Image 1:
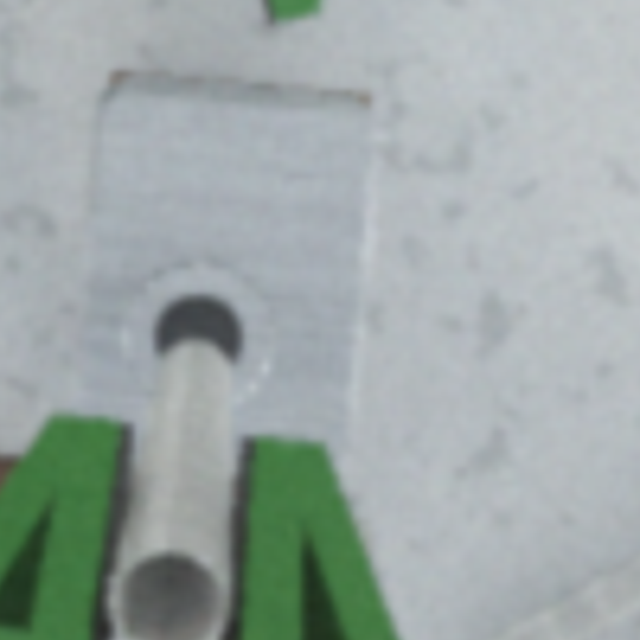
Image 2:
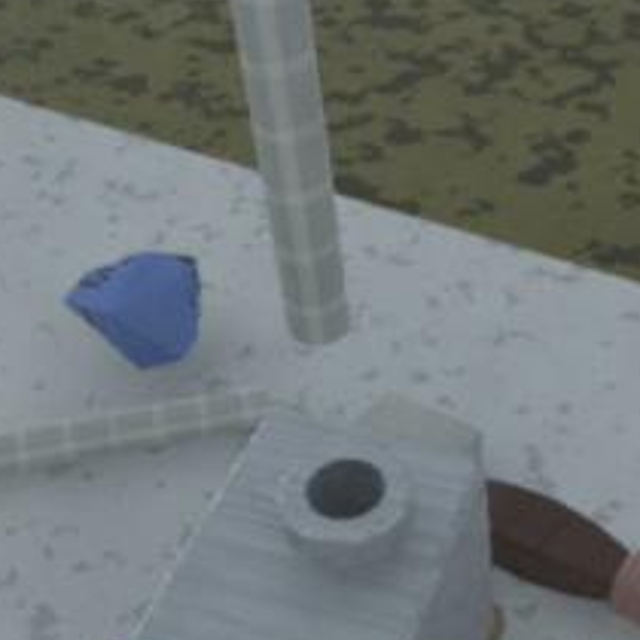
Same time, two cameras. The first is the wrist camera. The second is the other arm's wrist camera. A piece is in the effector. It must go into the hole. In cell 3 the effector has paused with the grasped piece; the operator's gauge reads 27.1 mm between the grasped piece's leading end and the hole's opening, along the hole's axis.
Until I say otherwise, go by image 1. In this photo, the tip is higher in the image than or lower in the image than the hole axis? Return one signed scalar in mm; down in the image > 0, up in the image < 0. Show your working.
Tip at (194, 377), hole at (198, 338)
Gap along the axis ≈ 27.1 mm
Pushed straight in, it lands at (198, 337)
Its miss has a component of 1.0 px up in the image
Scale that way ≈ 9.29 px/mm
Offset = 1.0 / 9.29 = 0.1 mm
So: -0.1
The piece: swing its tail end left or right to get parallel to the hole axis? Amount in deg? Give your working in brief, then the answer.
Tip at (194, 377)
50 mm back along its center line: (182, 486)
If it were straight, that would be at (182, 486)
The difference has a component of 0.1 px left
At about 13.89 px/mm, that's 0.1 / 13.89 = 0.0 mm
Its tail end leans asin(0.0 / 50) = 0° that way
So: 0 degrees
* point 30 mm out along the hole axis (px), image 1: (193, 383)
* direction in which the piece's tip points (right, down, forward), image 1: [-0.04, 0.09, 1.00]
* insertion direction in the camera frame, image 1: [-0.04, 0.09, 1.00]
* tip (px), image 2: (319, 323)
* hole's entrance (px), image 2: (345, 488)
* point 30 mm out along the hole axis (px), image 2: (316, 302)
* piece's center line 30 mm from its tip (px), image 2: (283, 90)
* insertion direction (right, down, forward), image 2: [0.06, 0.76, 0.65]
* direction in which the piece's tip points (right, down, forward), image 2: [0.06, 0.76, 0.65]
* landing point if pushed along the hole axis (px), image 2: (345, 489)
